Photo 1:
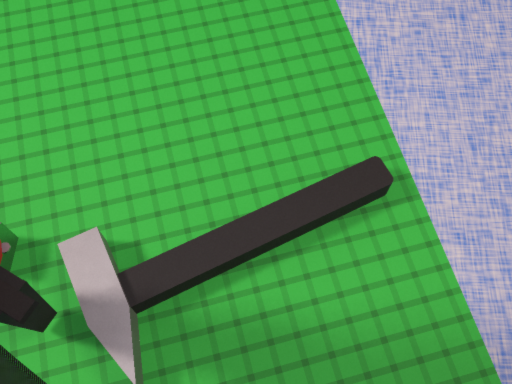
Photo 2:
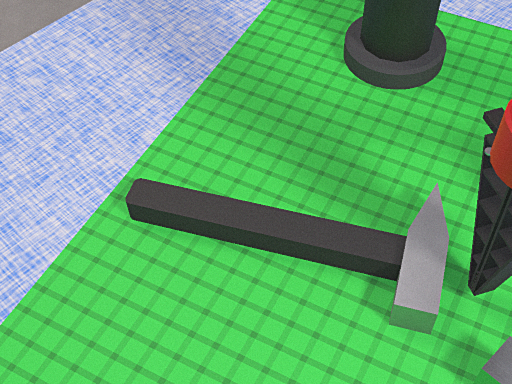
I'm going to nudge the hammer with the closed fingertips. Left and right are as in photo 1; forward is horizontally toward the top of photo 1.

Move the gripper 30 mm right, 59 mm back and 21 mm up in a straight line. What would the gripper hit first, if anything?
Nothing
